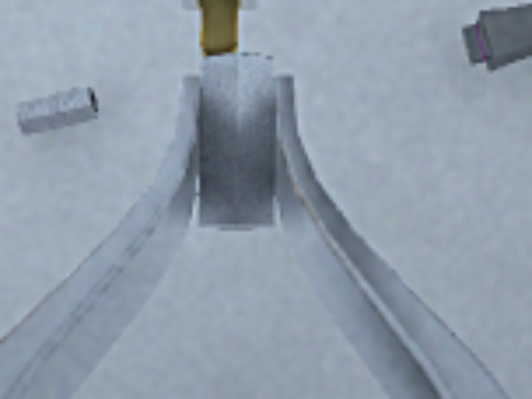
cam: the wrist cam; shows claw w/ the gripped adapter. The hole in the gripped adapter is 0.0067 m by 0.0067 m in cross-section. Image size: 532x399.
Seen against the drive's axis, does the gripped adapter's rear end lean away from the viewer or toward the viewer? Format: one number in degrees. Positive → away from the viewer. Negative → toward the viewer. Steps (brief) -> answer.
If it were straight, the gripped adapter would be seen about 70° from end-on
It's seen about 75° from end-on
Its rear end leans 75 - 70 = 5° away from the viewer, so its leading end points toward the viewer
Answer: 5
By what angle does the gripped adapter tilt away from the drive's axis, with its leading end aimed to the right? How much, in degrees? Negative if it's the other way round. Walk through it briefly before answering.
Leading end at (237, 61)
20 mm back along its center line: (236, 178)
If it were straight, that would be at (236, 177)
The difference has a component of 0.9 px to the right
At about 6.29 px/mm, that's 0.9 / 6.29 = 0.1 mm
Its rear end leans asin(0.1 / 20) = 0° that way
Answer: 0
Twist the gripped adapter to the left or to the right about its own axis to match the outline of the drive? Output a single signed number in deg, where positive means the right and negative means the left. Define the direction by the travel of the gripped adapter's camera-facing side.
-1
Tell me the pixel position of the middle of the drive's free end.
(219, 55)
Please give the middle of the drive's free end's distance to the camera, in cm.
13.4 cm
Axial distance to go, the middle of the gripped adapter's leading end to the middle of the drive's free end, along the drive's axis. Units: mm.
1.1 mm
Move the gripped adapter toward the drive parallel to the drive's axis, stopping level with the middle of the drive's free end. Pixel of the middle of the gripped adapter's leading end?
(237, 55)
